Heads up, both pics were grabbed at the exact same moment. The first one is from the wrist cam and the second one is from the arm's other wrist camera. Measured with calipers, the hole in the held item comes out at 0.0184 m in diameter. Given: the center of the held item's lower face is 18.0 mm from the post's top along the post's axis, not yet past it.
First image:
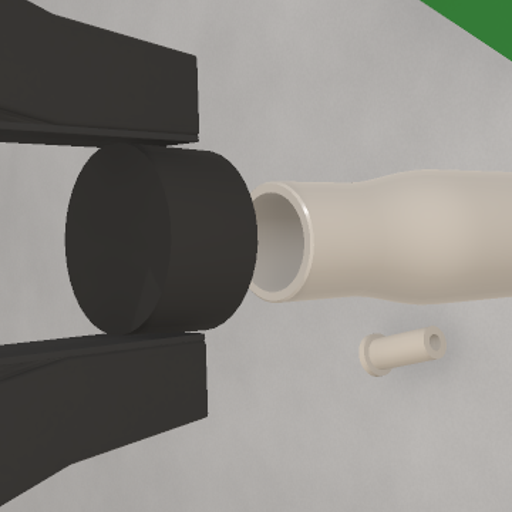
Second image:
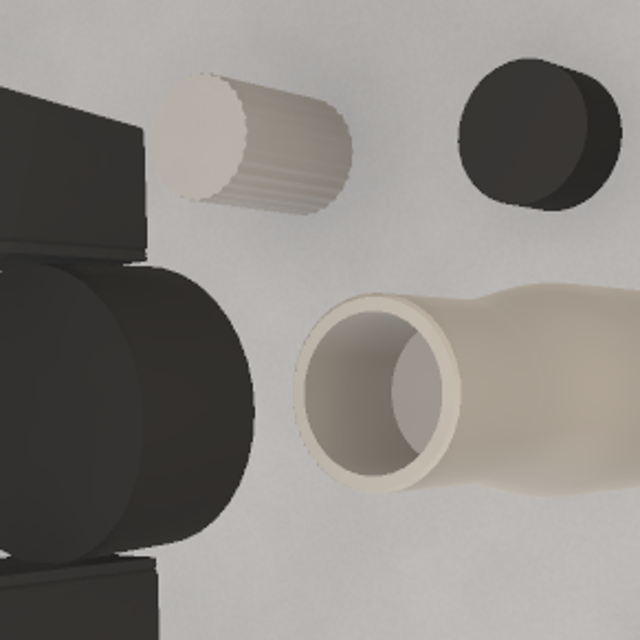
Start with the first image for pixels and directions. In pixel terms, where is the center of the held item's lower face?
(200, 240)

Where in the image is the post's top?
(270, 242)

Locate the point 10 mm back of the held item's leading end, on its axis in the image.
(129, 239)

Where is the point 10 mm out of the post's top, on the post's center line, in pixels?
(211, 244)

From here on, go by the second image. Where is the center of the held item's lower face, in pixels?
(149, 406)

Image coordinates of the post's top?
(371, 393)

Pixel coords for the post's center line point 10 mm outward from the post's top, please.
(299, 395)

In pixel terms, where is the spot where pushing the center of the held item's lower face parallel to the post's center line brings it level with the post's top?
(289, 402)

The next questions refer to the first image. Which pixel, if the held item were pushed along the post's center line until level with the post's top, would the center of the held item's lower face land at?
(312, 237)

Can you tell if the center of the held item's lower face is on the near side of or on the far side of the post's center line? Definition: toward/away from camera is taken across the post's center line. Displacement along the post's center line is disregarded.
near side

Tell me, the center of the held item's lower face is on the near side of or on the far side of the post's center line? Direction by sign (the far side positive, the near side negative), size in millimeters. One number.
-8.3

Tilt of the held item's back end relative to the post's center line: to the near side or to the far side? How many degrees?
near side, 1°

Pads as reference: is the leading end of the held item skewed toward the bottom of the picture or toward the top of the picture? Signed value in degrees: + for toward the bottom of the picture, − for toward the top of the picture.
2

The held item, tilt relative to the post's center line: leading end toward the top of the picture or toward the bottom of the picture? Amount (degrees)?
down, 2°
